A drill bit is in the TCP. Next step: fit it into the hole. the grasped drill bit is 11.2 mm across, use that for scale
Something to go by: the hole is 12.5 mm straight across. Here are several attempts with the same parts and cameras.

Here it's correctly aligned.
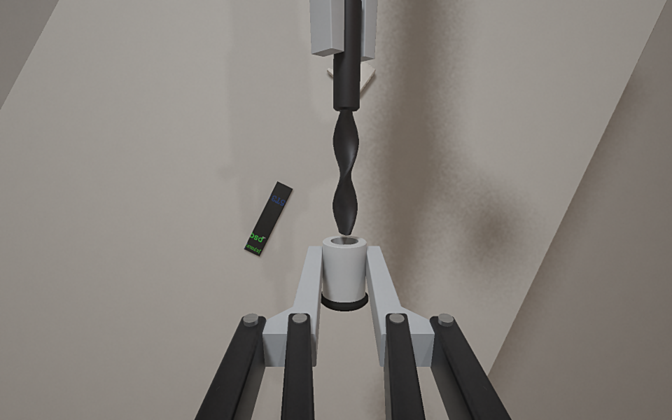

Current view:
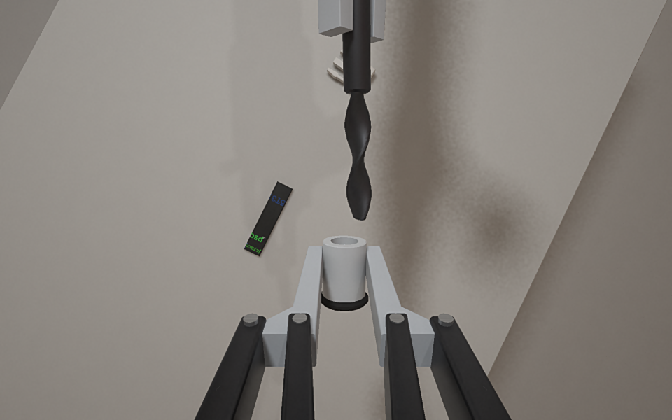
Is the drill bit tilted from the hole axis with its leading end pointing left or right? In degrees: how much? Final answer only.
right, 2.1°

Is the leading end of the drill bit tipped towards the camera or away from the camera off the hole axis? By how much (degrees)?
away, 1.9°

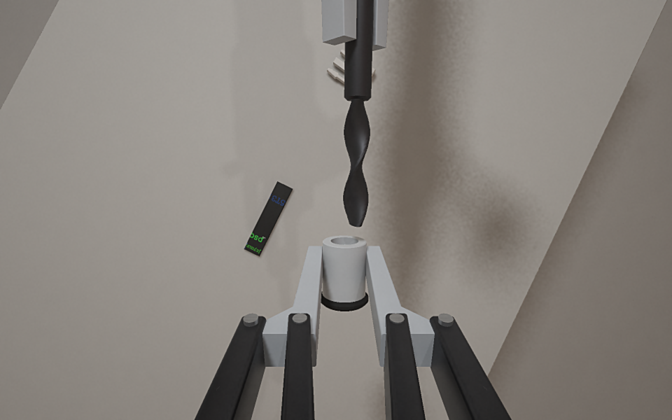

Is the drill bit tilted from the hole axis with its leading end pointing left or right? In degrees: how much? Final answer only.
0.0°

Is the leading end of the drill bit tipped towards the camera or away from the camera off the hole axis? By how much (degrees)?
0.0°

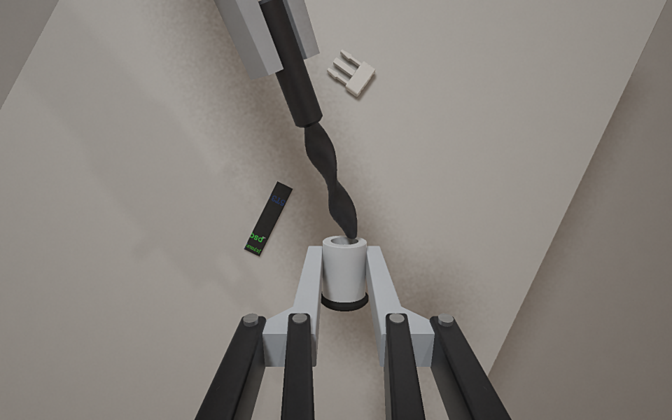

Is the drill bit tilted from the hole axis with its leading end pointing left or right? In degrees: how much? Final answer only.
right, 18.3°

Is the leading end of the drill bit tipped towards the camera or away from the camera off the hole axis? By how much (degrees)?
away, 18.3°

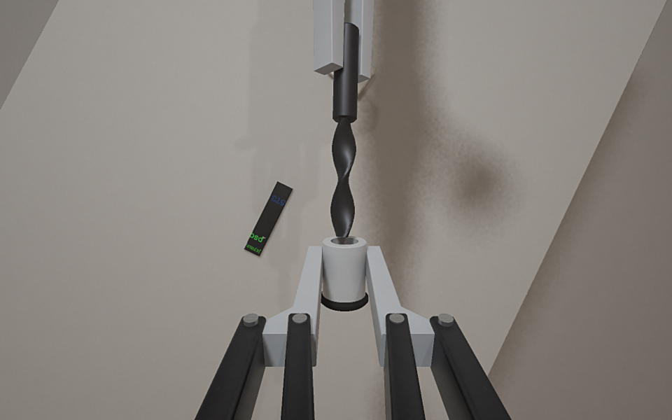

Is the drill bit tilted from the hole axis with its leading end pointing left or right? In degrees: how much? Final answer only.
left, 0.6°

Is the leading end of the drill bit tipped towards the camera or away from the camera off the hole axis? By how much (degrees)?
towards, 11.8°

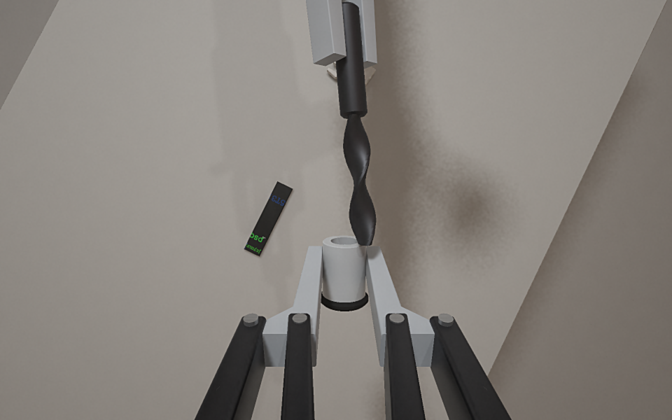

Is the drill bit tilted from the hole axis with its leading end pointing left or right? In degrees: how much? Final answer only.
right, 5.9°

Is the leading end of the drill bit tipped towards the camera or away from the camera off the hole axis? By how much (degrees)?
towards, 6.1°

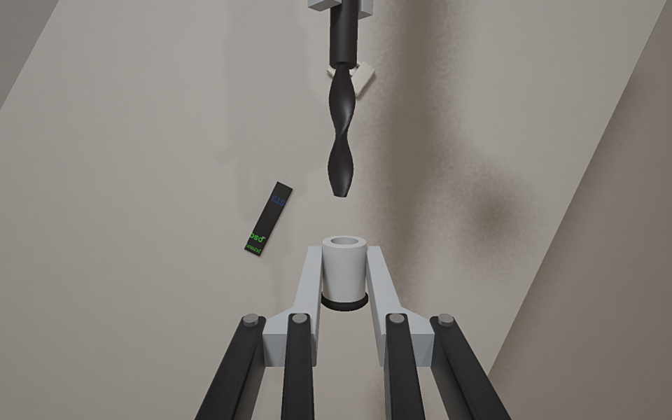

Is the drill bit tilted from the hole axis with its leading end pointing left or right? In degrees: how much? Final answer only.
left, 0.7°

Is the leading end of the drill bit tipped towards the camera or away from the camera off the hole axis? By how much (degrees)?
towards, 0.7°

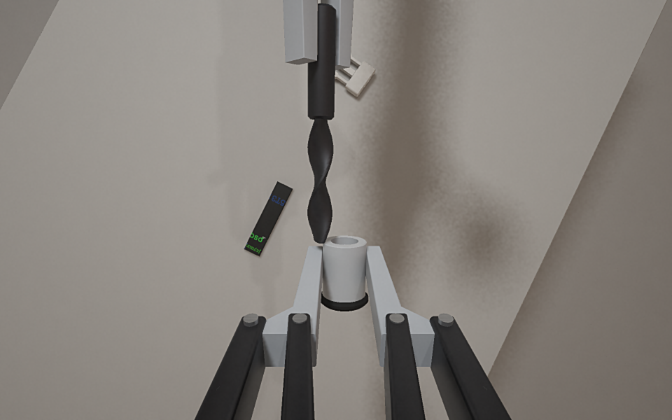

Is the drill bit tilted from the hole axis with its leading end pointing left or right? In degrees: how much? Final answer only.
left, 0.7°

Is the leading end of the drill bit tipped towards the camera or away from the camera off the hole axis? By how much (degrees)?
away, 0.8°
